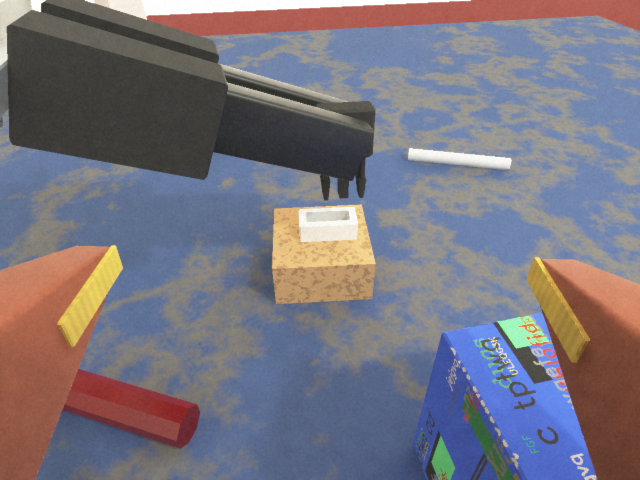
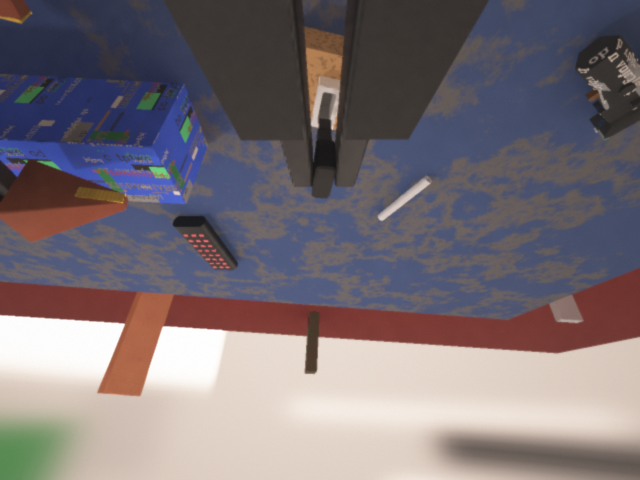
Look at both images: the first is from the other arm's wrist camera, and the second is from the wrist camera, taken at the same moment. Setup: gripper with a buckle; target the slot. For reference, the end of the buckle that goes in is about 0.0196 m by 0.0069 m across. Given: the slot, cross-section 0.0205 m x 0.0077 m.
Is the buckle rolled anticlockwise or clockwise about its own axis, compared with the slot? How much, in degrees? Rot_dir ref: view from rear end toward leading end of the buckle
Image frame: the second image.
3.1° anticlockwise
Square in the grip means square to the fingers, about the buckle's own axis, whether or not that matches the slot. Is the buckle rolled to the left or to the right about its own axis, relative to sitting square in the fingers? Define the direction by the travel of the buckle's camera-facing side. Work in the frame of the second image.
Right
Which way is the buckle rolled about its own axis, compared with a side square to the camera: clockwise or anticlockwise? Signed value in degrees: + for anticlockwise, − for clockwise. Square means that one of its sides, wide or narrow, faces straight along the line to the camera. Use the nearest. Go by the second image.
-8.5
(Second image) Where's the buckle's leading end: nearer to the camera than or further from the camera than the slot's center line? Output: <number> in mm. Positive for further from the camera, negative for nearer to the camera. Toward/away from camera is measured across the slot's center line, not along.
+6.7
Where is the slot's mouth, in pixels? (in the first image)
[327, 216]
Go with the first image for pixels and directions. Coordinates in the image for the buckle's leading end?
[342, 195]
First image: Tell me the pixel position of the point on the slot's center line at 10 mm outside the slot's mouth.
[327, 198]
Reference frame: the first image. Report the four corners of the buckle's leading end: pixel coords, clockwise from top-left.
[322, 192], [360, 189], [363, 197], [324, 200]
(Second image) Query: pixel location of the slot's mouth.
[326, 109]
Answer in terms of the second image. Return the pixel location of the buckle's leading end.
[322, 132]
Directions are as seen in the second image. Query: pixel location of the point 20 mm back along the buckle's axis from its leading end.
[323, 156]
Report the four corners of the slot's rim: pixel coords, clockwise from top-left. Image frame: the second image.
[323, 91], [336, 94], [328, 125], [316, 123]
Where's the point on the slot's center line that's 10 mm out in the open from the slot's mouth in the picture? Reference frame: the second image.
[325, 120]
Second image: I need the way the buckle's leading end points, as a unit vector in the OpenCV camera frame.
[0.00, -0.86, 0.51]
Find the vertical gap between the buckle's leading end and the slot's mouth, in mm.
11.3
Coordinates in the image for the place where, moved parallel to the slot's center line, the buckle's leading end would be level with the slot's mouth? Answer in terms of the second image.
[323, 119]
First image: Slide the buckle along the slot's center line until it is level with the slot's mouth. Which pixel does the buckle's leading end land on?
[342, 215]
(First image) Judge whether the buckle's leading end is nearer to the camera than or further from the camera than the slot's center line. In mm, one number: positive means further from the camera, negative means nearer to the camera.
+0.6
